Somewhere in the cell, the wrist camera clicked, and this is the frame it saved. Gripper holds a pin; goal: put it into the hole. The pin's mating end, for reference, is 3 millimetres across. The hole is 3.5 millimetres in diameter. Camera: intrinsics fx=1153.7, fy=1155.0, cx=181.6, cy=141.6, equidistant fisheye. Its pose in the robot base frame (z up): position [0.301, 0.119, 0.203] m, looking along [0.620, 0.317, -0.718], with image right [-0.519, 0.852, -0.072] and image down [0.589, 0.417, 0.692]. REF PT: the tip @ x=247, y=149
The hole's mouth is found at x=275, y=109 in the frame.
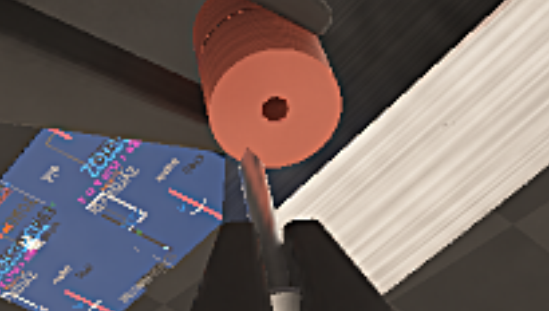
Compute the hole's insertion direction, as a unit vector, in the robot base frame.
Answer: [0.29, 0.00, -0.96]
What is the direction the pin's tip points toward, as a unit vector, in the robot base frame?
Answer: [0.30, 0.04, -0.95]
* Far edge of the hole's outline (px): x=278, y=121
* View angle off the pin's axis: 29.0 deg
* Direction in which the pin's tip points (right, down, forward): [-0.05, -0.47, 0.88]
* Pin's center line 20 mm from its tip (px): x=266, y=235
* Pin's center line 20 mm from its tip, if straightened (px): x=270, y=240
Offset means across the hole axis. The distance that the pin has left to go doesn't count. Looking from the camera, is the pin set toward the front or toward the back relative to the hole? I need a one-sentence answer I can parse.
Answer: It is set toward the back.
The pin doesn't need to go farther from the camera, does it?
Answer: No, it doesn't.
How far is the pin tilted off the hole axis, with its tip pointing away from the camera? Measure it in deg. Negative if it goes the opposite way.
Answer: 2.2
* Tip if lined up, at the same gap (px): x=281, y=127
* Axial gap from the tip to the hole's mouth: 4.6 mm
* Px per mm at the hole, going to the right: 7.8
